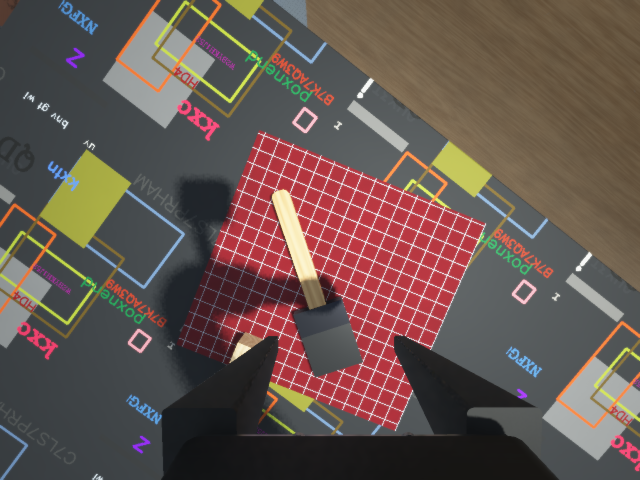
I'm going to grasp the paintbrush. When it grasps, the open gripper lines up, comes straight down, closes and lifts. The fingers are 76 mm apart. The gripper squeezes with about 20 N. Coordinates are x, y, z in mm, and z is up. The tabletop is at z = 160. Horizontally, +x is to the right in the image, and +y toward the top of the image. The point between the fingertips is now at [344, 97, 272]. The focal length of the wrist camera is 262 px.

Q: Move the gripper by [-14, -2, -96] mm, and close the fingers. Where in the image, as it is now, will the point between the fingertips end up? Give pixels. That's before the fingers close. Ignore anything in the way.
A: [317, 303]

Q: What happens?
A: The fingers miss it, and close on air.

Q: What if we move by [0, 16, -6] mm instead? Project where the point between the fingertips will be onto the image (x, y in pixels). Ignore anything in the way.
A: [335, 315]

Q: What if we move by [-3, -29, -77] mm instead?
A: [327, 337]

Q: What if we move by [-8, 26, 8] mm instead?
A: [323, 307]

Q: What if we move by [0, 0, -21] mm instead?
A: [334, 330]

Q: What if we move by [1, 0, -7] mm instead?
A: [337, 338]

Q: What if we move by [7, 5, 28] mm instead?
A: [351, 356]

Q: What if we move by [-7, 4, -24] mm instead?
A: [325, 323]

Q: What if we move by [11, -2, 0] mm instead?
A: [352, 346]
